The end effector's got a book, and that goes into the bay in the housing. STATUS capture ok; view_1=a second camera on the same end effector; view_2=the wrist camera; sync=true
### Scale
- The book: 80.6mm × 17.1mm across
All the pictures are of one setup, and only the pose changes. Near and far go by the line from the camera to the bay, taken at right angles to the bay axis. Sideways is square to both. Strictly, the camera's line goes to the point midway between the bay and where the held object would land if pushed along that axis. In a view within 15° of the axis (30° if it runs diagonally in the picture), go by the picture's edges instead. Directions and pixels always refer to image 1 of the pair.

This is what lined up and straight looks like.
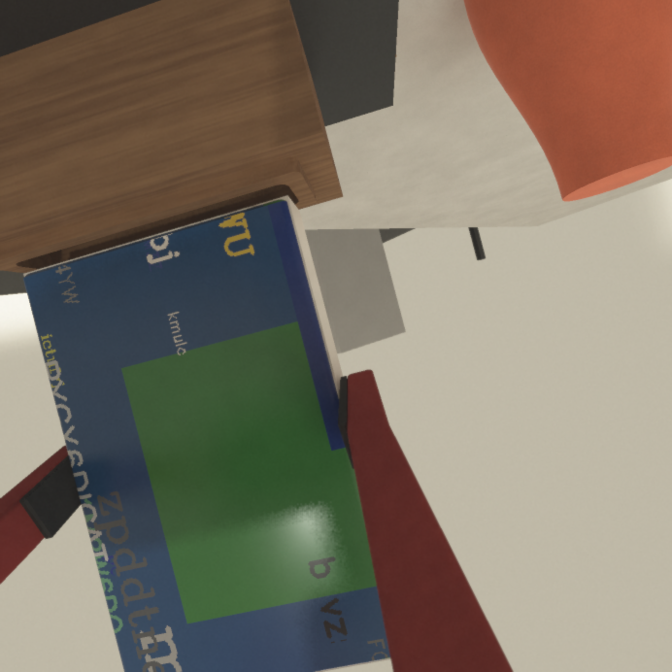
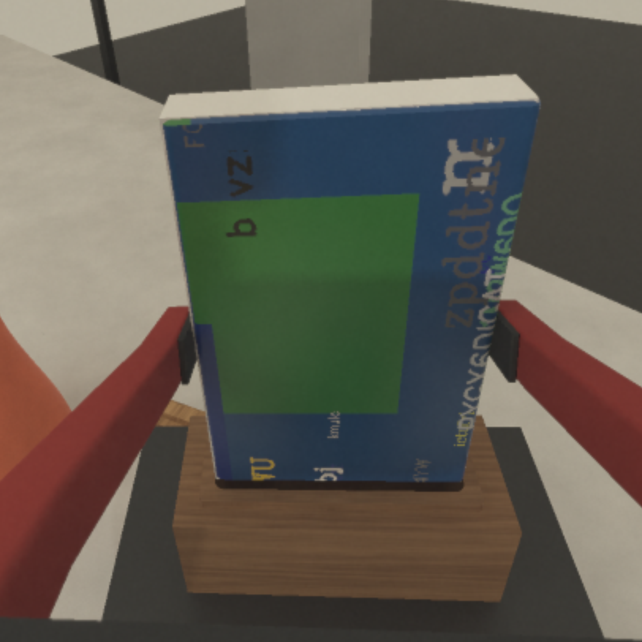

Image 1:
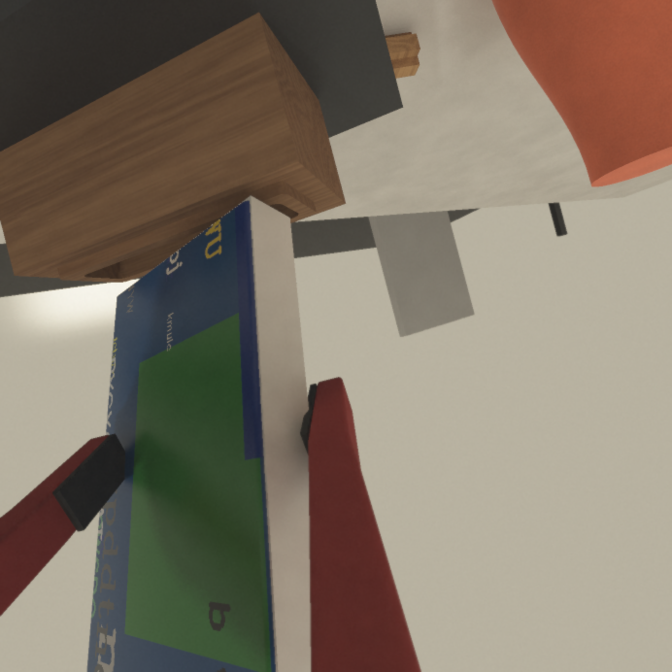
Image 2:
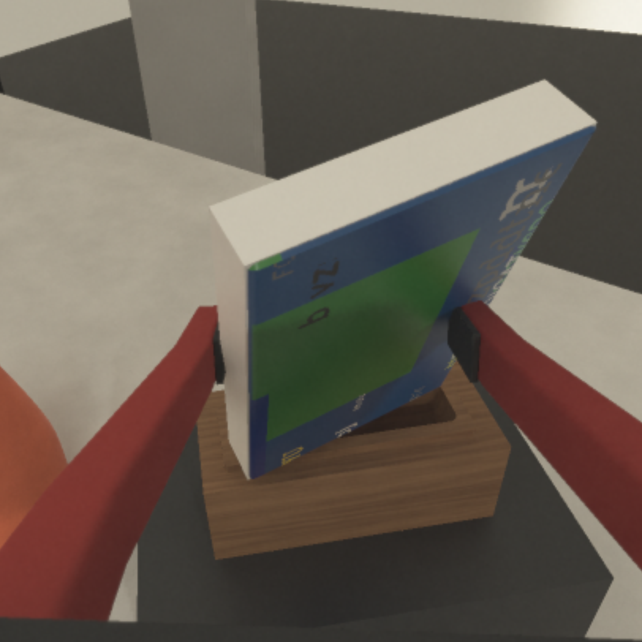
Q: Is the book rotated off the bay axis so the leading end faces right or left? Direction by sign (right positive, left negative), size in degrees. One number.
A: 12

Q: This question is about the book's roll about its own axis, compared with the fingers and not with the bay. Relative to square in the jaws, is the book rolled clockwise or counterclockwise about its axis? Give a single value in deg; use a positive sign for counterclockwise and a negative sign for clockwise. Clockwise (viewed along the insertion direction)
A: 28

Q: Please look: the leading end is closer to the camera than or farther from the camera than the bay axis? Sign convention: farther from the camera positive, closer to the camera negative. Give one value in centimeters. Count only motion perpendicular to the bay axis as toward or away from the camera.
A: -0.35

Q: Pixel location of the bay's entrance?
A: (189, 246)

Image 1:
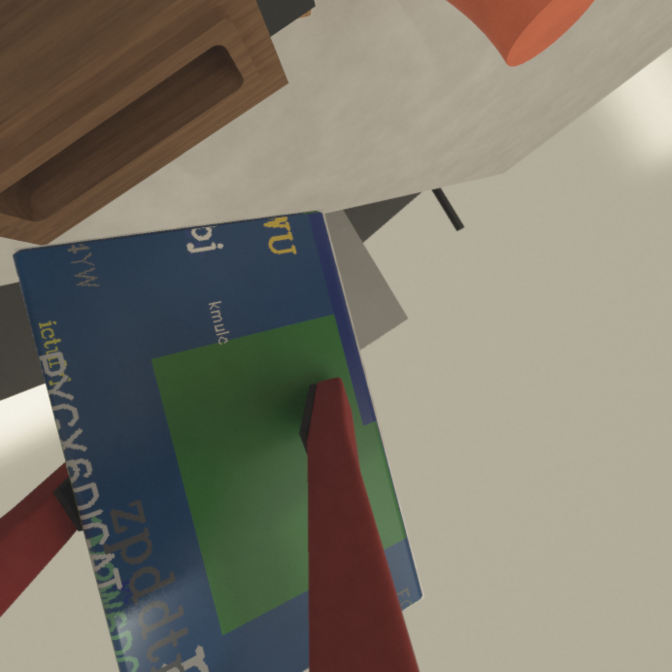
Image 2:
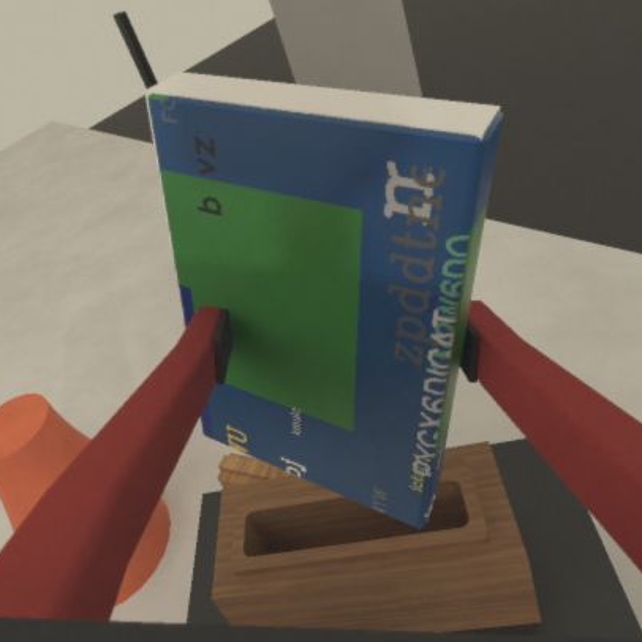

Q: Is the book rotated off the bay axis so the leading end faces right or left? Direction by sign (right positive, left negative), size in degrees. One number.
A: 15

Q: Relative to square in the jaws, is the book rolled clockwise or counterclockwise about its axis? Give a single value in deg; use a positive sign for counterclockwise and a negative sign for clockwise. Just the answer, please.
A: -27

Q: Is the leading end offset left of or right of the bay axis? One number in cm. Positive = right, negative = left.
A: 0.37

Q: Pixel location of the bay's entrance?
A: (120, 142)

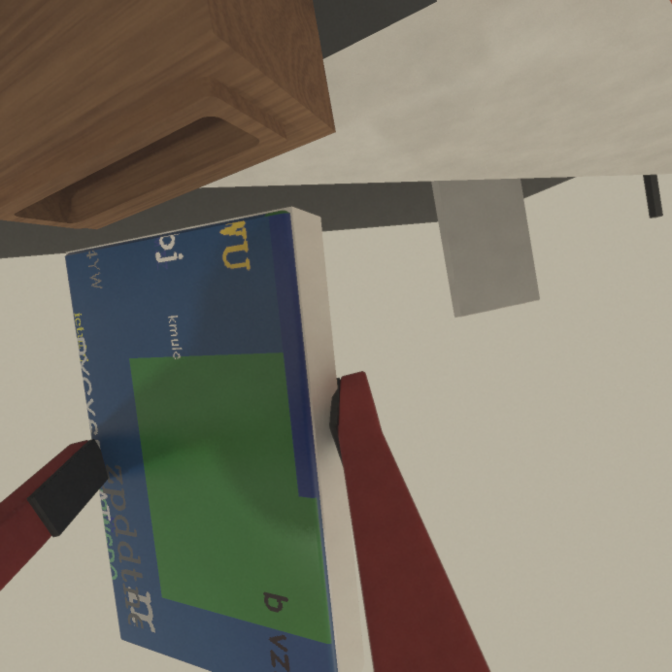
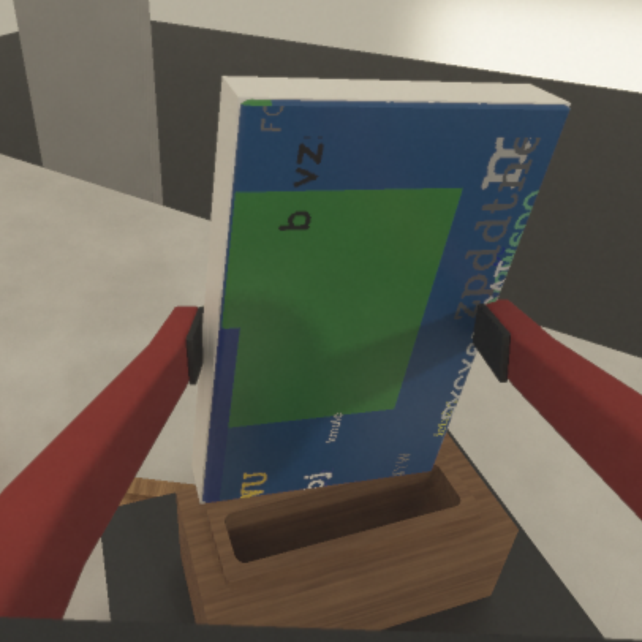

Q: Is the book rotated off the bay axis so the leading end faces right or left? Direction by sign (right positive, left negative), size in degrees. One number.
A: 3

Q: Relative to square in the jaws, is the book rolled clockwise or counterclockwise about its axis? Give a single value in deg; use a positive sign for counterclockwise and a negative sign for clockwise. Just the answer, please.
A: 18

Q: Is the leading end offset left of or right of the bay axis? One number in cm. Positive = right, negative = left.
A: 1.15

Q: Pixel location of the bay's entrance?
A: (126, 182)

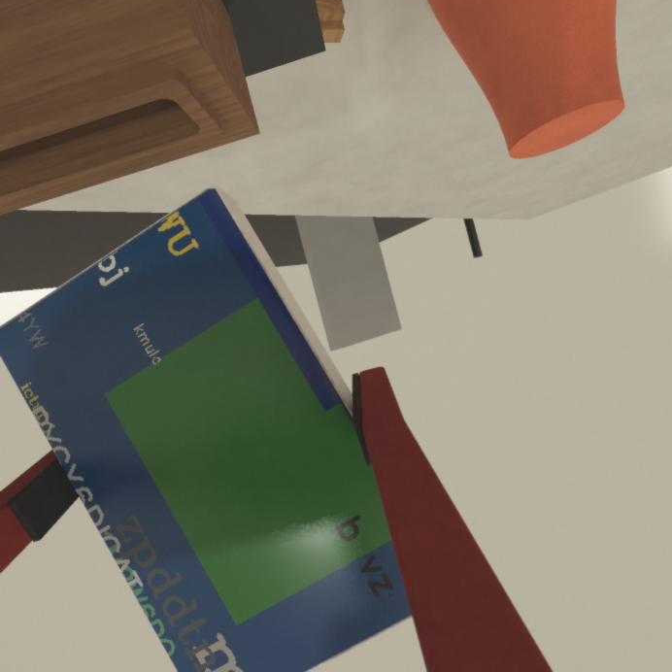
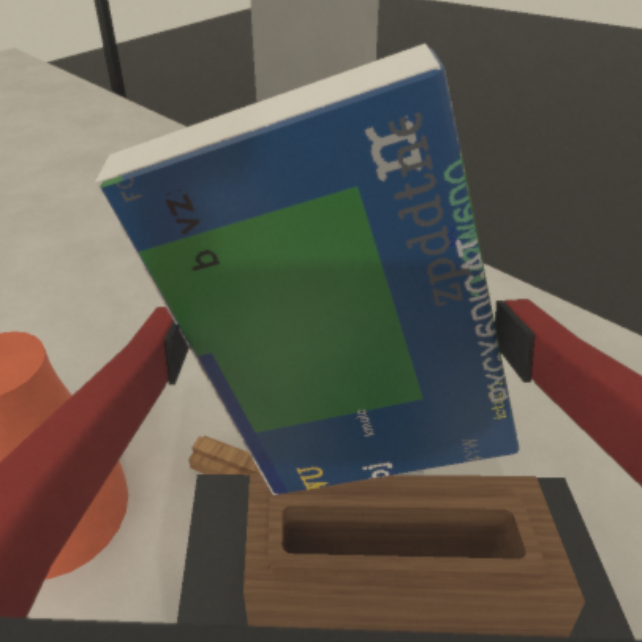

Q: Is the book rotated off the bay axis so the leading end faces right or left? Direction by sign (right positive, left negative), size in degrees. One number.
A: -13

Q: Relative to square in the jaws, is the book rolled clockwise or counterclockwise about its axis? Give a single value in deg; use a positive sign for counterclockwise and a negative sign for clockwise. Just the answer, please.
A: 0

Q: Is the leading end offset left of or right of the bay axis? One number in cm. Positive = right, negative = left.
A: 0.81

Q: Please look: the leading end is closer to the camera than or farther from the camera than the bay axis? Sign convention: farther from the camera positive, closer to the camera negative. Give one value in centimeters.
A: 0.33

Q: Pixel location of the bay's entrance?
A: (54, 158)

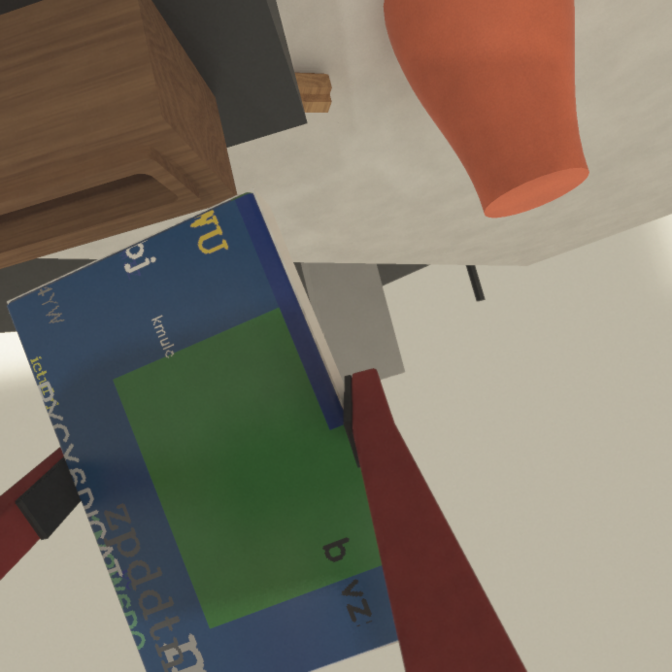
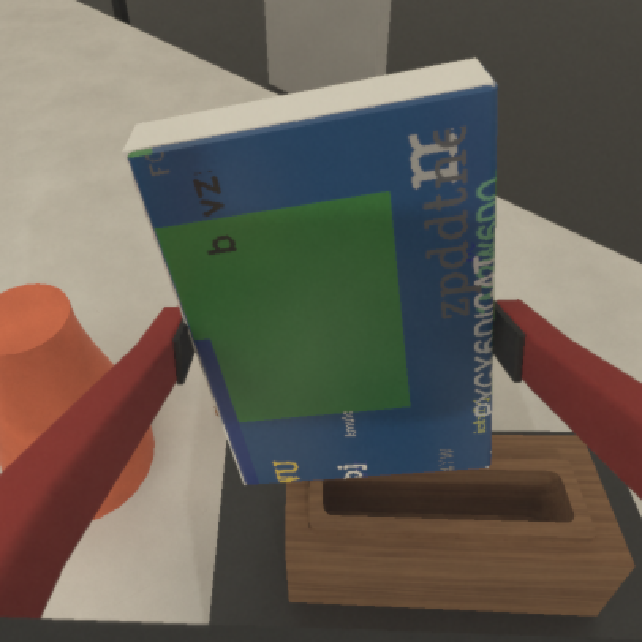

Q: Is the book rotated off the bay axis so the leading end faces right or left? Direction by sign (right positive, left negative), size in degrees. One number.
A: -9

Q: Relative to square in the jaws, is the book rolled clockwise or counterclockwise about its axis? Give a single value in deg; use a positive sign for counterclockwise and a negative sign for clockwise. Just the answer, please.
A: 0

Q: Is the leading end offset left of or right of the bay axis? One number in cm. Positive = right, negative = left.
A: 2.45

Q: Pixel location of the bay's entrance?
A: (39, 224)
